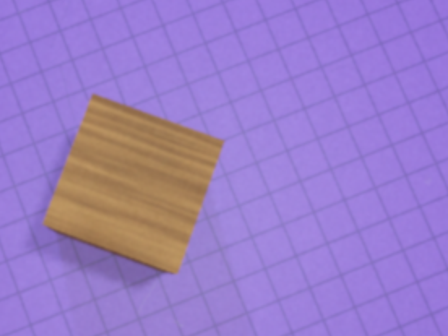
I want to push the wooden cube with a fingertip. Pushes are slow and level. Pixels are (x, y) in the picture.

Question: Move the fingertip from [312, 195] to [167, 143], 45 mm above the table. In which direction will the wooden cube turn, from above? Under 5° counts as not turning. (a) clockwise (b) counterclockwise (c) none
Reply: b
